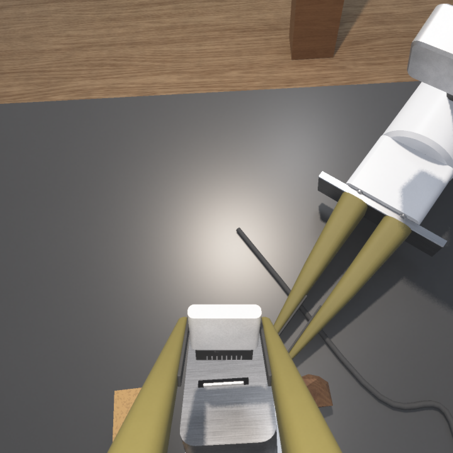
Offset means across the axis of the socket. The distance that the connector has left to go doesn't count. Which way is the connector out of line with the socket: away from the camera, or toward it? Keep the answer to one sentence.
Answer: It is out of line toward the camera.

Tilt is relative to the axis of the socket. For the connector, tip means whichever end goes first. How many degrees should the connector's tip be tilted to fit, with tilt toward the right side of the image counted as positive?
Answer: 5°

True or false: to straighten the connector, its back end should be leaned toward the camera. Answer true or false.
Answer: false

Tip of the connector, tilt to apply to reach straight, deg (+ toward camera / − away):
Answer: 8°

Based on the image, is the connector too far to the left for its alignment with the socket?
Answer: No

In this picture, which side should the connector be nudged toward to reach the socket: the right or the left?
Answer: It should be nudged toward the left.

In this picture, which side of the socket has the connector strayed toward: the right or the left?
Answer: It has strayed toward the right.
